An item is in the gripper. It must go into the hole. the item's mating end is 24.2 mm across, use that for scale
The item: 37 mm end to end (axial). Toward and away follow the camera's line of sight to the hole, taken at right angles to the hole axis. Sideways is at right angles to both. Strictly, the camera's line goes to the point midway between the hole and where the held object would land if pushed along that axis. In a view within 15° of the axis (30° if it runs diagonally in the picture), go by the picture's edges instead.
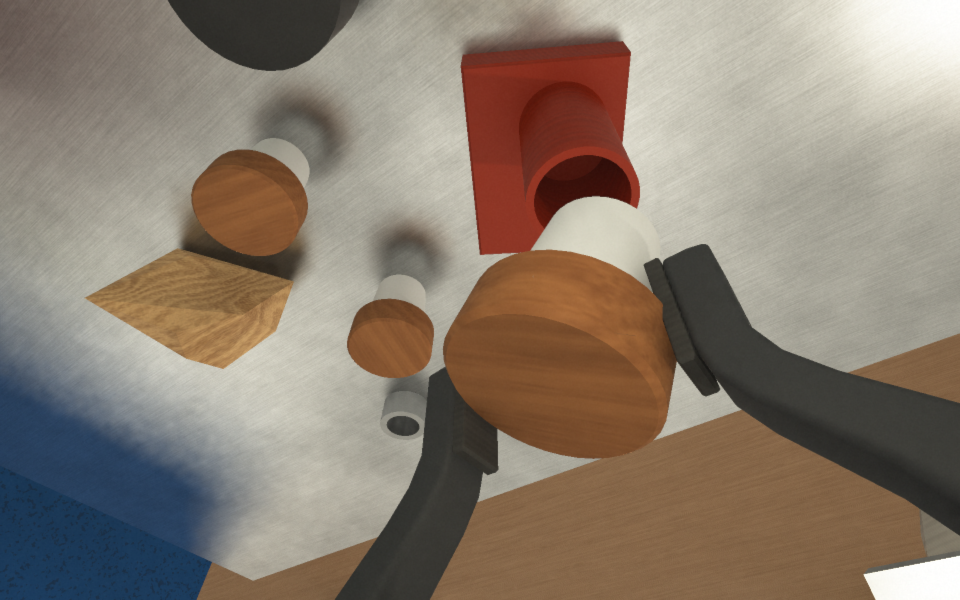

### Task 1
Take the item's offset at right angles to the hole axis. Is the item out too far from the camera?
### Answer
No

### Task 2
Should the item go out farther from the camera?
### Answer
Yes

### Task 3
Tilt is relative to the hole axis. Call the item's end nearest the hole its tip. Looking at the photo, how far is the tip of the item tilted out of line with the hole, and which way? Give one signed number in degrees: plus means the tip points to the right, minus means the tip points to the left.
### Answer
22°

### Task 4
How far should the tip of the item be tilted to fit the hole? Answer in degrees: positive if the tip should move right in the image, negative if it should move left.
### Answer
-22°

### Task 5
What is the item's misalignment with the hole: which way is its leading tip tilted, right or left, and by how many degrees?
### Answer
Right, 22 degrees
